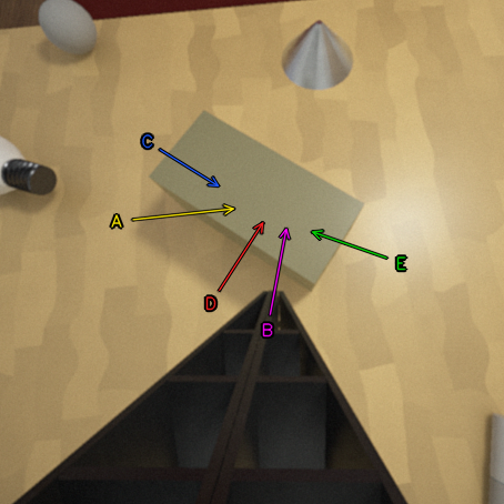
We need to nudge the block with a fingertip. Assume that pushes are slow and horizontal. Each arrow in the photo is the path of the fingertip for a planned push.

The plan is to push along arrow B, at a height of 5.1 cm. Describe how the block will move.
It slides, and turns counterclockwise by about 20° (seen from above).
